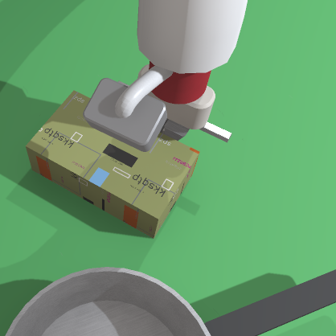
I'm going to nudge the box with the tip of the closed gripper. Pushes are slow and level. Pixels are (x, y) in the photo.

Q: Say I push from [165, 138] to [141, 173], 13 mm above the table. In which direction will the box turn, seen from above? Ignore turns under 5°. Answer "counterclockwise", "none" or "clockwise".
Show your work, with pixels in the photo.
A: In the photo, it goes mostly down.
The center of mass is at [112, 161]. Projected to the push's height, it's at [111, 166].
The push's line passes right of the center of mass.
Pushing down, right of the center of mass, turns it clockwise.
Answer: clockwise
